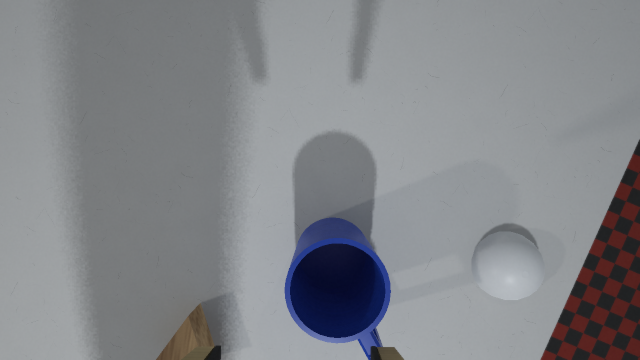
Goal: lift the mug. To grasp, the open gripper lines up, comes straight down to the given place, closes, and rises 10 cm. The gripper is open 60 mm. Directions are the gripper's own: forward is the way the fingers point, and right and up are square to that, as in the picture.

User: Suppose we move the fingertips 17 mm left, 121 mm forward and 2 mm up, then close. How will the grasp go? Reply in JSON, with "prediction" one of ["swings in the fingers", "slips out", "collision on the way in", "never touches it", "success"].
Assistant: {"prediction": "success"}

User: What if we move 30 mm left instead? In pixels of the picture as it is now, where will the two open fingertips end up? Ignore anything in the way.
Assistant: [146, 351] and [295, 352]

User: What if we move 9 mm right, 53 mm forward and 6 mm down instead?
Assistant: [265, 311] and [372, 311]

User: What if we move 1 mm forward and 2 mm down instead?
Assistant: [221, 357] and [370, 357]

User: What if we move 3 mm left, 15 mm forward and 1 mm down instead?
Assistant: [225, 335] and [359, 336]
